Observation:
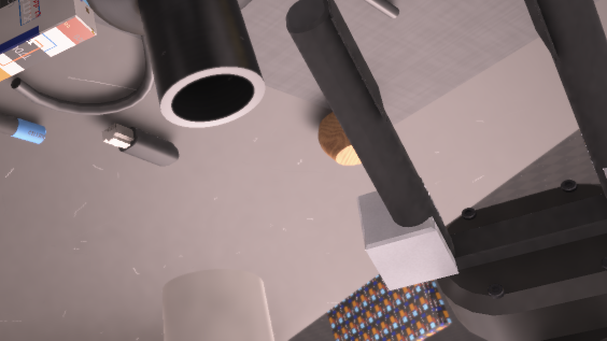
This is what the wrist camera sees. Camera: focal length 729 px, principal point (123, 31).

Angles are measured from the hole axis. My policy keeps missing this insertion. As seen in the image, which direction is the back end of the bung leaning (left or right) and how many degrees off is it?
Left, 6.1 degrees

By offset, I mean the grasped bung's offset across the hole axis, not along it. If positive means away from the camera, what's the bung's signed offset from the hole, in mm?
-13.0 mm

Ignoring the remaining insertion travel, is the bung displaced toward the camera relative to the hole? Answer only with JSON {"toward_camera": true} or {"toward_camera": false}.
{"toward_camera": true}
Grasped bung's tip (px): (212, 287)
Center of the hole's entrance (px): (212, 98)
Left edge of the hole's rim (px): (171, 108)
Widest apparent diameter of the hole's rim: 85 px
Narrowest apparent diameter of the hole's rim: 45 px
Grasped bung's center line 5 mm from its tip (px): (215, 317)
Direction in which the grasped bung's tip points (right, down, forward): [-0.04, -0.78, 0.63]
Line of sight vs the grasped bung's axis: 71.0 deg
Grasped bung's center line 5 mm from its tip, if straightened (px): (219, 317)
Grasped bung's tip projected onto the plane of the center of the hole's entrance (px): (164, 76)
